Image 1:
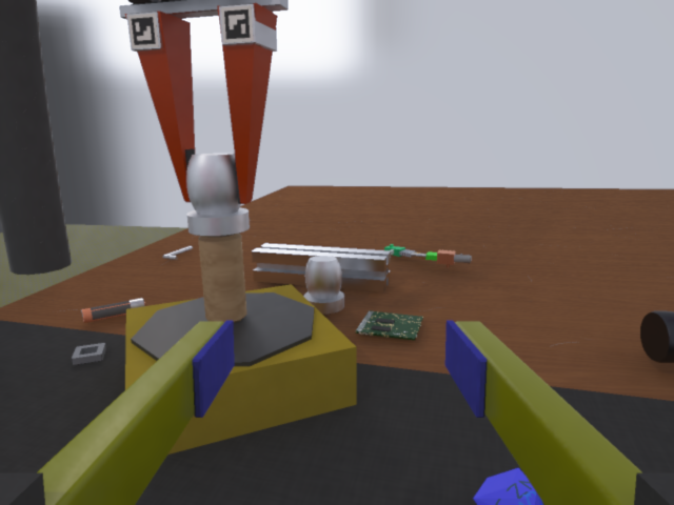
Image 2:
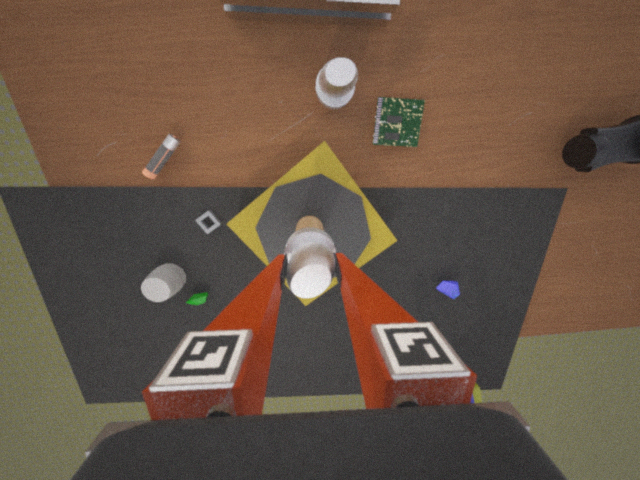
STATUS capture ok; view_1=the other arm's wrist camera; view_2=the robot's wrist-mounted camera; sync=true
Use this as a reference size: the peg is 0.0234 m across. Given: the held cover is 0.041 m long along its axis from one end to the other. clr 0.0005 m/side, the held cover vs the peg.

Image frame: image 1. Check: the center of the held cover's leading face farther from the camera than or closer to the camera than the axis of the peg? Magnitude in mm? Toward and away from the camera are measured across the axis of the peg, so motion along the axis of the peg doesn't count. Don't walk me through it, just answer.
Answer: 0.0 mm

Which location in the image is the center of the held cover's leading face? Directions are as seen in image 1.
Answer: (219, 229)

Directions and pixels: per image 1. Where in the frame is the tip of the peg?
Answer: (219, 233)

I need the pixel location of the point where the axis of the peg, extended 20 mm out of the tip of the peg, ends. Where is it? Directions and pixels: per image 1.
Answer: (216, 197)

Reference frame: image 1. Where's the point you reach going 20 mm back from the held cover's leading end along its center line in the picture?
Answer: (216, 193)

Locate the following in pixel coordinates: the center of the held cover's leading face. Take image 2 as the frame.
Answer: (310, 250)

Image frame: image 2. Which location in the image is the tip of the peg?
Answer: (310, 249)

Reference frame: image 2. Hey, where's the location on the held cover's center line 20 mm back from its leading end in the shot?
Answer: (310, 263)

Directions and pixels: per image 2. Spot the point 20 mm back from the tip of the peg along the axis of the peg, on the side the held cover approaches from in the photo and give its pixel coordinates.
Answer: (310, 262)

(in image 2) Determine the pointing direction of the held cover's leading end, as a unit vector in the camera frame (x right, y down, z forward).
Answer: [-0.04, -0.31, 0.95]

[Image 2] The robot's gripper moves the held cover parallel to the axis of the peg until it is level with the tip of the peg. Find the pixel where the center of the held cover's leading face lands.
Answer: (310, 249)

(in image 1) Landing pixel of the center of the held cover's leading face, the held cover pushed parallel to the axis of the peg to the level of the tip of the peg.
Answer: (219, 233)
